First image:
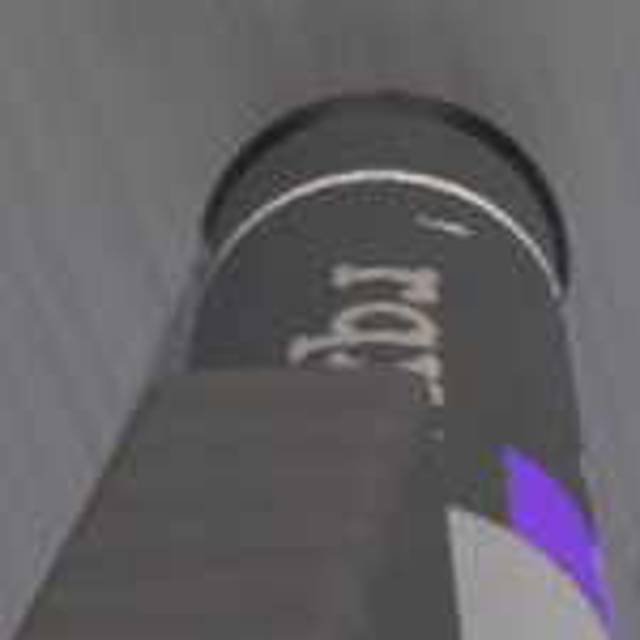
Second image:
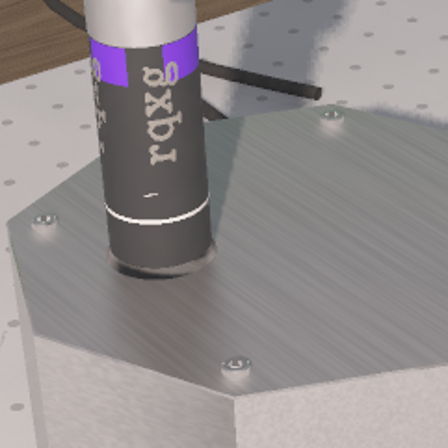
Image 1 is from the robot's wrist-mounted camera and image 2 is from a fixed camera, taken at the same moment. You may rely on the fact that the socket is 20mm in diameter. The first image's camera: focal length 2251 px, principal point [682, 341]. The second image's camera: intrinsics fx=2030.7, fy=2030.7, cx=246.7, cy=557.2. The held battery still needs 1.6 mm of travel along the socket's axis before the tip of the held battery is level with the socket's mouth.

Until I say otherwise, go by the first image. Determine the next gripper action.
It's lined up and straight, so slide it straight in.
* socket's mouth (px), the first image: [385, 266]
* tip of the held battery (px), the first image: [384, 273]
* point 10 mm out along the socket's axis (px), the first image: [382, 344]
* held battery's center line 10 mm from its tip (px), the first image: [382, 353]
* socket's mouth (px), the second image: [161, 251]
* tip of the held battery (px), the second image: [160, 243]
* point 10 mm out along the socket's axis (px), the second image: [156, 201]
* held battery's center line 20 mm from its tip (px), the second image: [151, 141]
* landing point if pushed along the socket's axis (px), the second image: [161, 252]
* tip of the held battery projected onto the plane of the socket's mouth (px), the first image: [384, 261]
